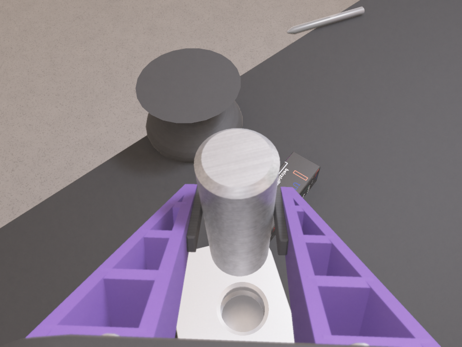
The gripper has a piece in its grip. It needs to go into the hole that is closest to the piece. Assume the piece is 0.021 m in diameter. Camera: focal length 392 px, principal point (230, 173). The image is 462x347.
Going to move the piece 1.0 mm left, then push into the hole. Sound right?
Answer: No. That move goes the wrong way. Move the piece 1.0 mm right. Then slide it straight in.
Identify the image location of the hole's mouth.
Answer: (242, 307)
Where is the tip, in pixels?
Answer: (239, 249)
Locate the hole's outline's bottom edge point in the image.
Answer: (242, 331)
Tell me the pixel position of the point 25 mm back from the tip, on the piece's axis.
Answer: (238, 219)
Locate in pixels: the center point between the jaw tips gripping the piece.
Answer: (238, 192)
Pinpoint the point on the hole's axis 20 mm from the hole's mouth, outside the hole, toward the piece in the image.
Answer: (242, 297)
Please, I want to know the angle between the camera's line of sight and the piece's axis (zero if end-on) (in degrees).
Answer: 22
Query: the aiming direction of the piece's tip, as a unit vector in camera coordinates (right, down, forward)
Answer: [0.03, 0.55, 0.84]
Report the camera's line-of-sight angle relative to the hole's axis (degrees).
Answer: 14
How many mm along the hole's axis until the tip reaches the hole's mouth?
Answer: Hard to tell from nearly end-on: probably 72 to 95 mm. A side view would help.
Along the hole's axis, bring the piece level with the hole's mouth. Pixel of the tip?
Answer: (240, 307)
